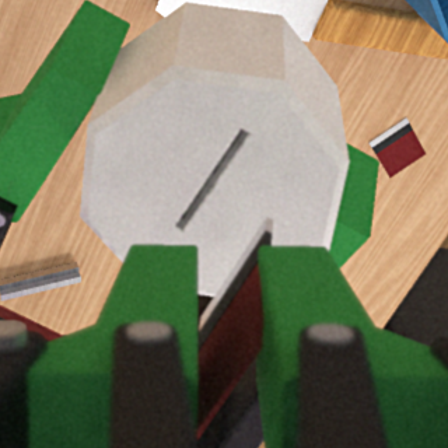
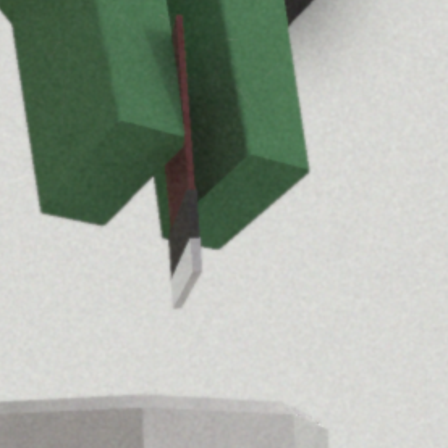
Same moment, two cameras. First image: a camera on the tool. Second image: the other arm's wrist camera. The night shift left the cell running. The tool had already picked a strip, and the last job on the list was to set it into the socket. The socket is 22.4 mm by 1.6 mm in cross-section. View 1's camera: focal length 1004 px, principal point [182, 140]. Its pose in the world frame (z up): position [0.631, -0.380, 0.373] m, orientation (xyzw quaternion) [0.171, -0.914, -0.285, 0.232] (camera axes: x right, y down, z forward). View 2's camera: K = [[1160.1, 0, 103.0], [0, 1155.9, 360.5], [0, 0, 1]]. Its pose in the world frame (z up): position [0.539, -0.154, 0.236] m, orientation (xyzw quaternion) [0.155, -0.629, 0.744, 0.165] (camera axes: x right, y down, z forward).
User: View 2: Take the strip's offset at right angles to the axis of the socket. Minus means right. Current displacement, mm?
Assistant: -7.7 mm

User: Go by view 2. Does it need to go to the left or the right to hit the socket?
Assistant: left

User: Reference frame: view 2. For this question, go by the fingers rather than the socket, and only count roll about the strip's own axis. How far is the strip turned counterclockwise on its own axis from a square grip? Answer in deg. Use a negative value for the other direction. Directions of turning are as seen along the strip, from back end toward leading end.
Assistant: -27

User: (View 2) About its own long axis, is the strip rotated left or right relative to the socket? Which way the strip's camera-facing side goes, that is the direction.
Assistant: Right

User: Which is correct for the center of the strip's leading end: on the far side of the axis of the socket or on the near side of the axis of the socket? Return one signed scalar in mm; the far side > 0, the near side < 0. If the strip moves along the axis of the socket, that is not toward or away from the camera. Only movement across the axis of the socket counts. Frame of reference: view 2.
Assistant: -3.2

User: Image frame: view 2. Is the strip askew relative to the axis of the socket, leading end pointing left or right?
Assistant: Right

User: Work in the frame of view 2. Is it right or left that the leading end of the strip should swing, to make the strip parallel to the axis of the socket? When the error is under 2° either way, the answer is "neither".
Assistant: Left
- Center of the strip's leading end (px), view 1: [236, 270]
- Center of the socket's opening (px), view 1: [210, 181]
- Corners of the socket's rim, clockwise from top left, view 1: [240, 129], [249, 133], [182, 231], [174, 227]
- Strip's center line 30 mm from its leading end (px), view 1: [219, 395]
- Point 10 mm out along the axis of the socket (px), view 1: [208, 212]
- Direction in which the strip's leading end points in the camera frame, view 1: [0.12, -0.43, 0.89]
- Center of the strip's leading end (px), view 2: [186, 291]
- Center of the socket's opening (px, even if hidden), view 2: [126, 418]
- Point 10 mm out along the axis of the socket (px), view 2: [126, 341]
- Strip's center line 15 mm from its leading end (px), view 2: [178, 178]
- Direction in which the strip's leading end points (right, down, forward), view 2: [0.06, 0.99, -0.16]
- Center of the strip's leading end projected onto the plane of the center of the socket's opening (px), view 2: [187, 415]
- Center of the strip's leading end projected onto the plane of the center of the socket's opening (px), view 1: [238, 217]

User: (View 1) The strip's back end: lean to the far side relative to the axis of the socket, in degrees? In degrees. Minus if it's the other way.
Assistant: -2

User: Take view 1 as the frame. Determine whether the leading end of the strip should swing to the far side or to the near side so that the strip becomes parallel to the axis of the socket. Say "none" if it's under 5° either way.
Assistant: none
